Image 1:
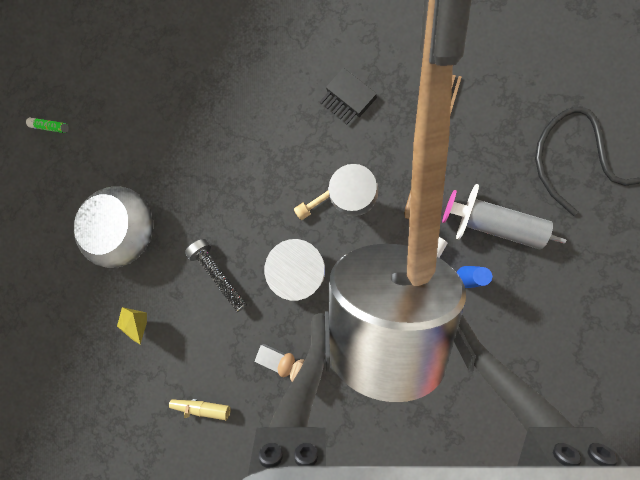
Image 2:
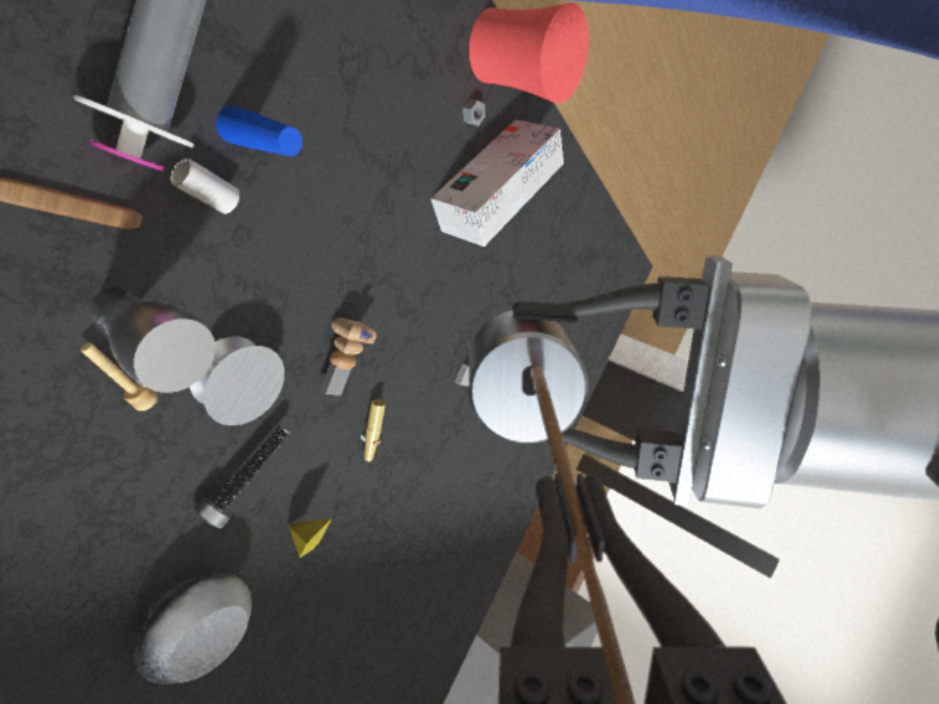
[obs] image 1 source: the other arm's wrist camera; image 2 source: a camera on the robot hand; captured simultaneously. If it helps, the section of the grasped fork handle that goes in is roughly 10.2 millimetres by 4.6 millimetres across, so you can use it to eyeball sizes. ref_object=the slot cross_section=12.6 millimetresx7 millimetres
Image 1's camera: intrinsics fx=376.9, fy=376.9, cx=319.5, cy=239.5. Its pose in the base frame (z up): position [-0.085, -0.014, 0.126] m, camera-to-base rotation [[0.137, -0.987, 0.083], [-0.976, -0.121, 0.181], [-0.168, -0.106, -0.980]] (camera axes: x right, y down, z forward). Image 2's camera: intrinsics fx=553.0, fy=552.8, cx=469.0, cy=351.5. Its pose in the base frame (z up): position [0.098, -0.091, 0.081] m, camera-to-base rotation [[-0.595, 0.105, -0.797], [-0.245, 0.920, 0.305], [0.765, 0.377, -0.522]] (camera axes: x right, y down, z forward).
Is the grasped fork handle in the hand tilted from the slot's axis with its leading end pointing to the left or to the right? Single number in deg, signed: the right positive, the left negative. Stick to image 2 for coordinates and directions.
1
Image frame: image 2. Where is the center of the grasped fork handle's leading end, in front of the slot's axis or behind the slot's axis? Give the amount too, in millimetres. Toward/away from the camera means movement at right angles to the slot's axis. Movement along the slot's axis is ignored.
in front, 2 mm
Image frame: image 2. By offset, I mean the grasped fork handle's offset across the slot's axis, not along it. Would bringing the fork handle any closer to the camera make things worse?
Yes
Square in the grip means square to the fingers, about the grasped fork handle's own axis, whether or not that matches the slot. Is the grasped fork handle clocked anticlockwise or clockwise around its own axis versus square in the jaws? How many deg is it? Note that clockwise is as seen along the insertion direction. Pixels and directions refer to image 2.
anticlockwise, 20 deg
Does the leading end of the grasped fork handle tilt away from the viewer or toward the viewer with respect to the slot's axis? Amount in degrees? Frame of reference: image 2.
toward, 5 deg
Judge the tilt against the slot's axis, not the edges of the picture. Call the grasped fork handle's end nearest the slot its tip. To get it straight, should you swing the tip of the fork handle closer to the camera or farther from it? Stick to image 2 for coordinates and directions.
farther
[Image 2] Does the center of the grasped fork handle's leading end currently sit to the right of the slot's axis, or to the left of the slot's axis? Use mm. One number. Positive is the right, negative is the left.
3
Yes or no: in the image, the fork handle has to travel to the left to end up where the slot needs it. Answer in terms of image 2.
Yes
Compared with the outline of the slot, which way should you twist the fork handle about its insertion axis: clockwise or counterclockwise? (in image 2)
Twist it clockwise.
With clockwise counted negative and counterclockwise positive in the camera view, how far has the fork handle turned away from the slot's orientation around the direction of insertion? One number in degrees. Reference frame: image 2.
+20°
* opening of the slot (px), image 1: (408, 278)
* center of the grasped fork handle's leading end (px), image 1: (420, 282)
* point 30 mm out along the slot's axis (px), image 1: (422, 200)
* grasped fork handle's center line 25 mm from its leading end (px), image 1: (425, 217)
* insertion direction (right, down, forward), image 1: [0.00, 0.84, 0.54]
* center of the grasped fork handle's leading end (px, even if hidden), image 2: (537, 373)
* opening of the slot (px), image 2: (530, 381)
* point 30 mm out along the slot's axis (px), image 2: (540, 414)
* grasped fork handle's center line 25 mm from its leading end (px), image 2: (546, 405)
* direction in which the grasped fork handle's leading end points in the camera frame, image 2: [0.00, -0.40, 0.92]
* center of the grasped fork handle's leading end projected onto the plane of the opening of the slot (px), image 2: (537, 373)
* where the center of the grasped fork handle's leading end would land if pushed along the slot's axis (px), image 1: (420, 283)
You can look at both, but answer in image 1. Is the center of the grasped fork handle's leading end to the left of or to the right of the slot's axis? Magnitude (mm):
right, 4 mm
